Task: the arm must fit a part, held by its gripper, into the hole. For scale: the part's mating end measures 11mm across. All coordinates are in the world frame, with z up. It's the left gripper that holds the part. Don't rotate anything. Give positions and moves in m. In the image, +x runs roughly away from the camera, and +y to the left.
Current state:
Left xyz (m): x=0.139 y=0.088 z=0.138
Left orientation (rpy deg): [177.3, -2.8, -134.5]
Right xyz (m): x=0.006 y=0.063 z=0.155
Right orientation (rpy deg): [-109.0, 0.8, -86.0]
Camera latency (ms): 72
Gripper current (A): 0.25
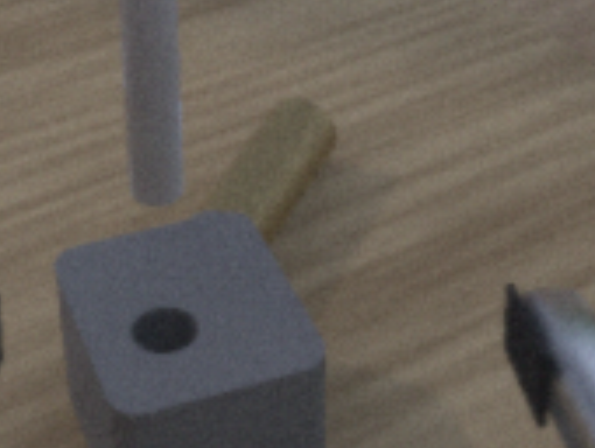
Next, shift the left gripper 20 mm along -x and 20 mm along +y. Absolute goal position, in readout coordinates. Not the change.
x=0.119 y=0.108 z=0.138
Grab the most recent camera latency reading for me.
72 ms
